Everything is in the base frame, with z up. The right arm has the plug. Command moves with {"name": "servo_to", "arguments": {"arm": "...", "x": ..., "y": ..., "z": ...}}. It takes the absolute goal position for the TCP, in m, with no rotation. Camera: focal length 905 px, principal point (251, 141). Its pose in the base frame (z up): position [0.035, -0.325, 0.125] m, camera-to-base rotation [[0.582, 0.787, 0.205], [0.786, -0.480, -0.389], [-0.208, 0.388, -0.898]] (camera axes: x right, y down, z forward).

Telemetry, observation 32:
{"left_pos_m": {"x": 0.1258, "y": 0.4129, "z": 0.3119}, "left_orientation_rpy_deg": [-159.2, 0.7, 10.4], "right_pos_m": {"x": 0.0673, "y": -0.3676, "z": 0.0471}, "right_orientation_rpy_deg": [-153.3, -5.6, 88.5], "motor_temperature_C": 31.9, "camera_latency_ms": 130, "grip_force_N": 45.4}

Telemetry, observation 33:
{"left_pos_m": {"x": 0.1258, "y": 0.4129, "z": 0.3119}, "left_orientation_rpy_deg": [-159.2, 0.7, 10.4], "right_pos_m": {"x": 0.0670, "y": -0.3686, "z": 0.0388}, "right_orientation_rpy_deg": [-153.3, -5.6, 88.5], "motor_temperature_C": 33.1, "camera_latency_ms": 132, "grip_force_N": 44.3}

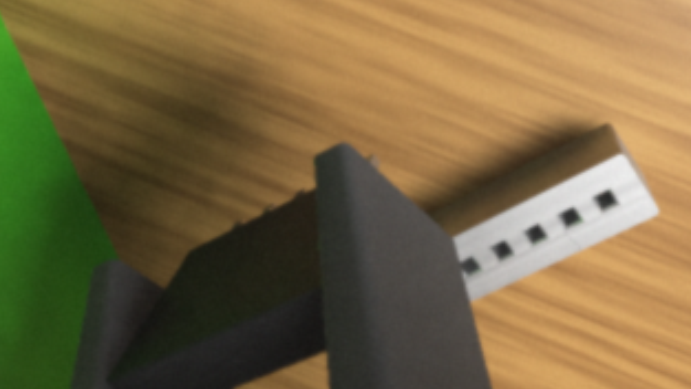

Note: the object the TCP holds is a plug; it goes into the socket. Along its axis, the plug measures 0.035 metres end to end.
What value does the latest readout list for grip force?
44.3 N

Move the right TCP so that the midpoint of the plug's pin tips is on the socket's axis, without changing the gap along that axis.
{"name": "servo_to", "arguments": {"arm": "right", "x": 0.0917, "y": -0.3494, "z": 0.0388}}

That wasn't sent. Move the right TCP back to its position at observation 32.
{"name": "servo_to", "arguments": {"arm": "right", "x": 0.0673, "y": -0.3676, "z": 0.0471}}
